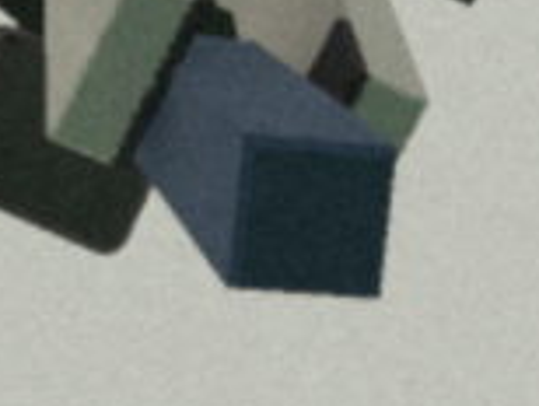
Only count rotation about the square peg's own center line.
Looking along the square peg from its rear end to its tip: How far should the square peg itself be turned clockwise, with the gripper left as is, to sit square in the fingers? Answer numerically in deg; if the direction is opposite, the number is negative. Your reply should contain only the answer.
-18

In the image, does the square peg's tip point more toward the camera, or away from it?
Toward

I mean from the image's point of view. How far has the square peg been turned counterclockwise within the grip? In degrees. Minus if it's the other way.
18

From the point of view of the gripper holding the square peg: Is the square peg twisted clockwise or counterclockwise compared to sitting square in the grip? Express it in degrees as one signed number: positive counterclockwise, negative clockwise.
-18
